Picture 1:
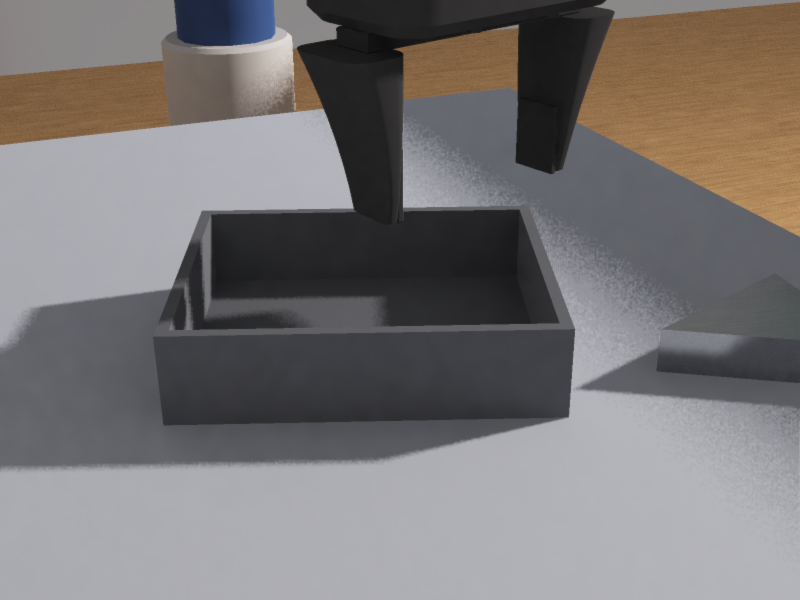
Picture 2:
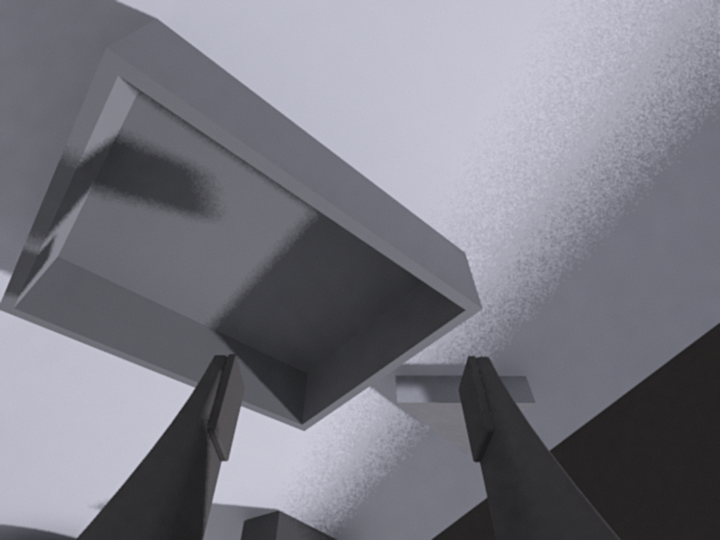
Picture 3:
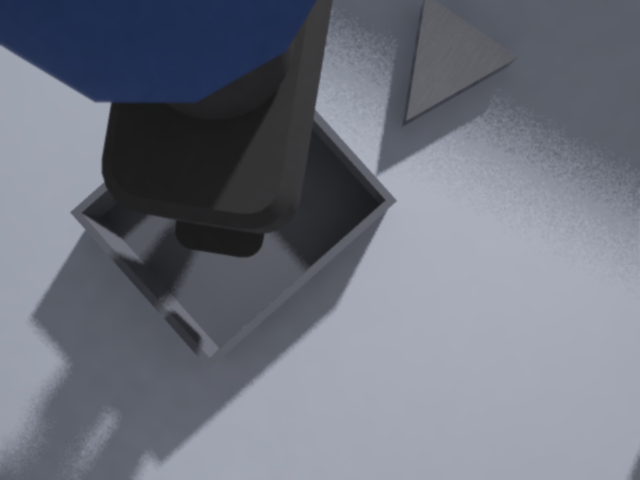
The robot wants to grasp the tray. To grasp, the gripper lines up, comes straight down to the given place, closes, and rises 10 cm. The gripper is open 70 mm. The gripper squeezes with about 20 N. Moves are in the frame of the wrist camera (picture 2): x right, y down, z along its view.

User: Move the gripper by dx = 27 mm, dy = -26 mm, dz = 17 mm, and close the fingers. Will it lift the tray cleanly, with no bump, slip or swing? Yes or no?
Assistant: Yes
